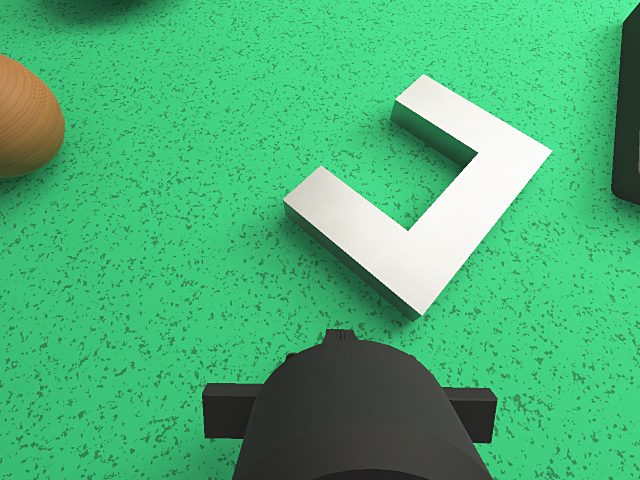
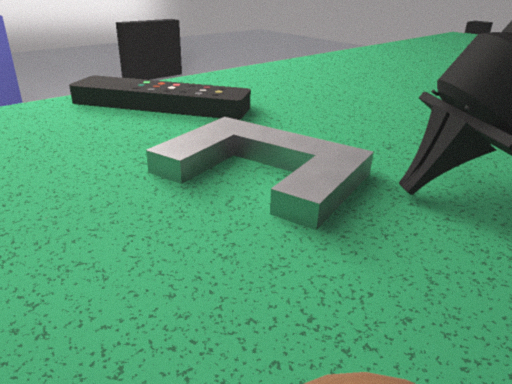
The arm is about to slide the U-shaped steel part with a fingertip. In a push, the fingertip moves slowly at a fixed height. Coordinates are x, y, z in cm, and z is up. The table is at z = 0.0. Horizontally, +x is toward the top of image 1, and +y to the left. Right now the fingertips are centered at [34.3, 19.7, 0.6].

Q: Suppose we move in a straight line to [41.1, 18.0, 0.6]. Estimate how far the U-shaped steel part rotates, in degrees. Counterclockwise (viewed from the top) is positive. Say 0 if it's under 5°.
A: -14
